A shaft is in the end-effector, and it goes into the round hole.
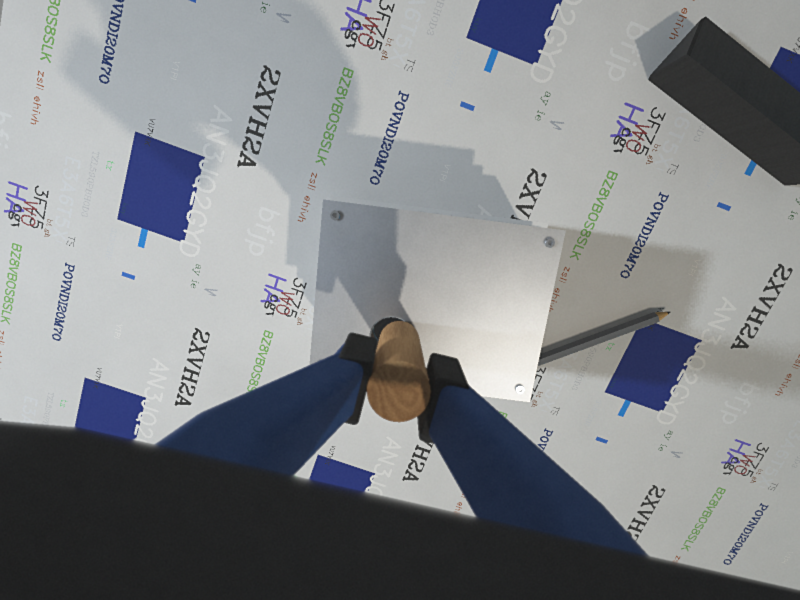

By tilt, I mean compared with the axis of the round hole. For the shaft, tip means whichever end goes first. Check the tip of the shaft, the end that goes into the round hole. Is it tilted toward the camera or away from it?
Away from it
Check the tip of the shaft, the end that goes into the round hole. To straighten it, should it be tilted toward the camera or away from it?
Toward the camera
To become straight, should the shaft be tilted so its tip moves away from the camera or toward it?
It should be tilted so its tip moves toward the camera.
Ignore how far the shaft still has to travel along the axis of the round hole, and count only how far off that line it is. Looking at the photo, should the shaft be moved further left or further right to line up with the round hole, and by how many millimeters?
Further left, 3.5 mm
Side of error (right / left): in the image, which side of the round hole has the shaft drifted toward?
Right
